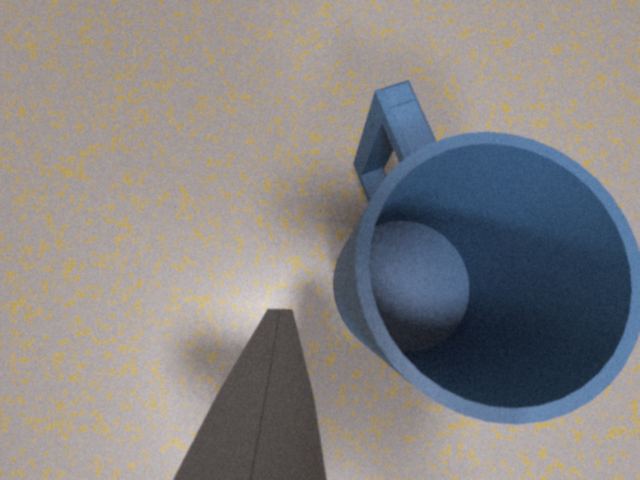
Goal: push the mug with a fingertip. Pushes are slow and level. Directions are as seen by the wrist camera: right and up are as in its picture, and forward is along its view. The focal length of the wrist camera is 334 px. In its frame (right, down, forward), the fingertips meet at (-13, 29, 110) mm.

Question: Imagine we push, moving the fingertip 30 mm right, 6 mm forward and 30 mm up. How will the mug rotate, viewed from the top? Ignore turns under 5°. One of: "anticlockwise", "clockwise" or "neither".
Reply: clockwise
